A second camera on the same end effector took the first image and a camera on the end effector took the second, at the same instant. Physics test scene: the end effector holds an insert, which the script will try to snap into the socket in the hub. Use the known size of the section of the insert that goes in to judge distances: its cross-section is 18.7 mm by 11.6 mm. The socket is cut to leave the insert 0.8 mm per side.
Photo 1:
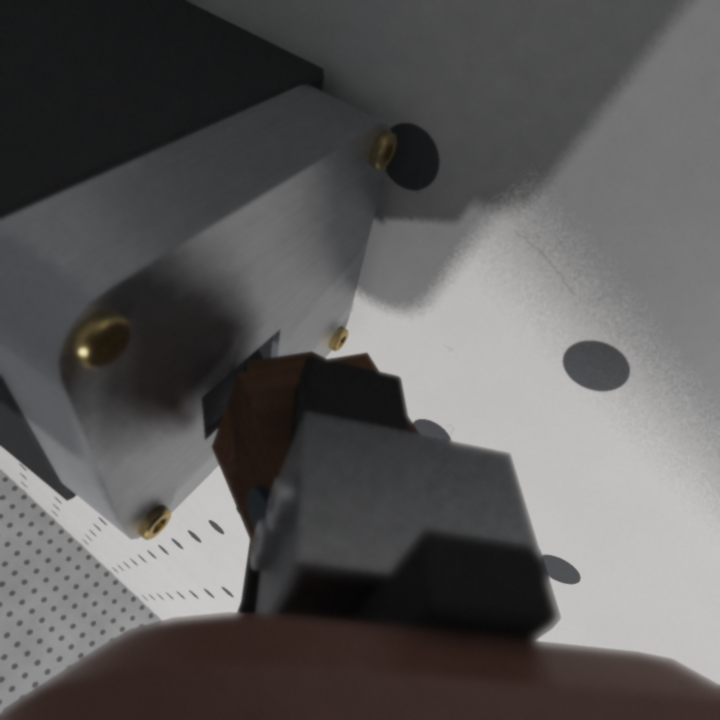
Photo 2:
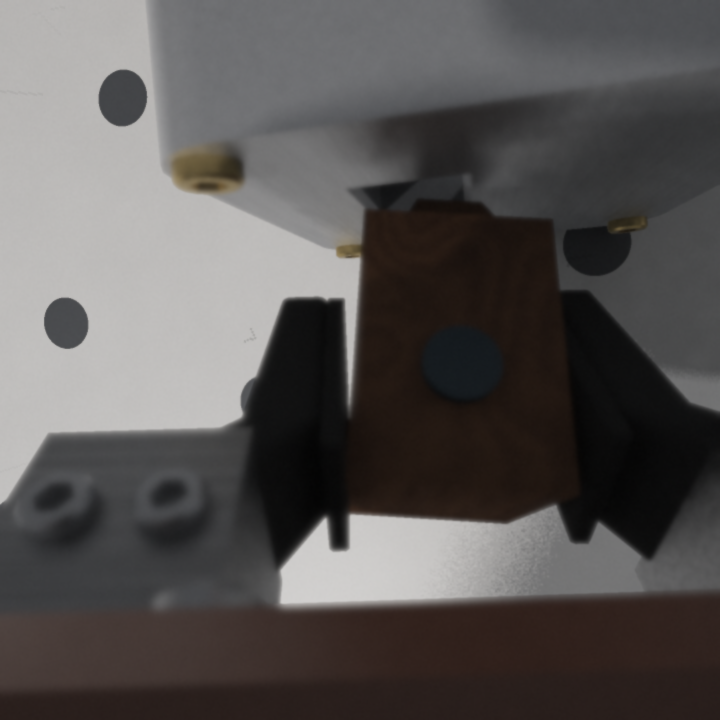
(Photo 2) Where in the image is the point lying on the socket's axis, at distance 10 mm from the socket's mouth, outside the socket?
(420, 272)
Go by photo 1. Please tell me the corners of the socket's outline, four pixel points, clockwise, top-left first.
(205, 397), (276, 334), (273, 373), (208, 434)
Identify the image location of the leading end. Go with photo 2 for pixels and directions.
(441, 231)
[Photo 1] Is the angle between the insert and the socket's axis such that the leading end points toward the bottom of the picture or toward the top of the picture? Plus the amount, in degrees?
up, 24.5°
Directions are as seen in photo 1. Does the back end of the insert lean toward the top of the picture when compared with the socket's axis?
no
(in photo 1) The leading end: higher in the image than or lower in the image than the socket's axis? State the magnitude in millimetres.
higher, 5.8 mm
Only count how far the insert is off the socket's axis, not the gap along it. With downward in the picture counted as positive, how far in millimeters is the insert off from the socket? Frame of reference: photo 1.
-5.8 mm
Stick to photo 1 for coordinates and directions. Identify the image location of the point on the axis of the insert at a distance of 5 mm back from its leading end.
(284, 389)
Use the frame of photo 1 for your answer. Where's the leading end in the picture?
(274, 370)
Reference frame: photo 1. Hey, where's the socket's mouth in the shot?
(243, 384)
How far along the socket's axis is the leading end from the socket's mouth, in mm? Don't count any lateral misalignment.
3.8 mm
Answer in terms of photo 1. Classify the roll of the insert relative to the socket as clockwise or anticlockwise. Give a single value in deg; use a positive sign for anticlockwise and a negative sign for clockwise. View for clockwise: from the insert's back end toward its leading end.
-12.2
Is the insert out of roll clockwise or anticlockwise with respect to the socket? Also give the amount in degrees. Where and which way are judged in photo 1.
clockwise, 12.2°
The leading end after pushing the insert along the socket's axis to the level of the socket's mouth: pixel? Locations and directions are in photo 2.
(440, 205)
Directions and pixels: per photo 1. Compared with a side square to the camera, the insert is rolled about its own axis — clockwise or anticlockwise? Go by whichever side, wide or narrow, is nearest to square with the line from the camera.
clockwise
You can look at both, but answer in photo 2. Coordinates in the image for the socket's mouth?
(416, 200)
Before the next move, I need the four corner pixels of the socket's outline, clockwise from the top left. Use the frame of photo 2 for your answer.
(355, 189), (462, 176), (464, 209), (382, 218)
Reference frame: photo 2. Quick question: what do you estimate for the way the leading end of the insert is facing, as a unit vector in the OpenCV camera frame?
[0.06, -0.92, 0.39]
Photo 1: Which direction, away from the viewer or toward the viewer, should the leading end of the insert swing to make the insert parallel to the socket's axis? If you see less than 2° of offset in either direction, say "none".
toward
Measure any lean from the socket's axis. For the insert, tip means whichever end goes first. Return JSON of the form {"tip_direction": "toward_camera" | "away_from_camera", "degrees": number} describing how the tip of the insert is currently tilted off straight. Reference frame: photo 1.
{"tip_direction": "away_from_camera", "degrees": 13.7}
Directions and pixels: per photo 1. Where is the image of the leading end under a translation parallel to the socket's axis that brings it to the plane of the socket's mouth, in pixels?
(259, 360)
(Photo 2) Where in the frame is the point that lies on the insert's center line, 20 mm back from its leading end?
(441, 355)
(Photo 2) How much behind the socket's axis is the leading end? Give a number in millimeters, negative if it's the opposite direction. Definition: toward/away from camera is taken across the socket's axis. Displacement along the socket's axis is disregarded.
4.8
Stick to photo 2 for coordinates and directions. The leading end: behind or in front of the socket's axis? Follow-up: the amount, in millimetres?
behind, 4.8 mm
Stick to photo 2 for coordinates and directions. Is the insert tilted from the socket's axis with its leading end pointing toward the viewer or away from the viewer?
away
